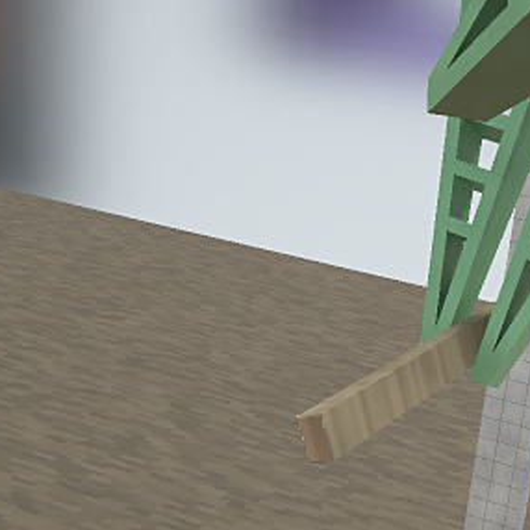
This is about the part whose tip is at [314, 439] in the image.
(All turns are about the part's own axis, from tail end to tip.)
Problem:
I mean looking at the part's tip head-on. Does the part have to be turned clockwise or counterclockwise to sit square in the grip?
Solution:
Clockwise
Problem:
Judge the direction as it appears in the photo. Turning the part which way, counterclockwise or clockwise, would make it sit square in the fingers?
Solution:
Clockwise
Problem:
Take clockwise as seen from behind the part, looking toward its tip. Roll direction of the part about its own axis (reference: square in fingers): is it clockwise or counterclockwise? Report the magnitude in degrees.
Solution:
Clockwise, 28.5°
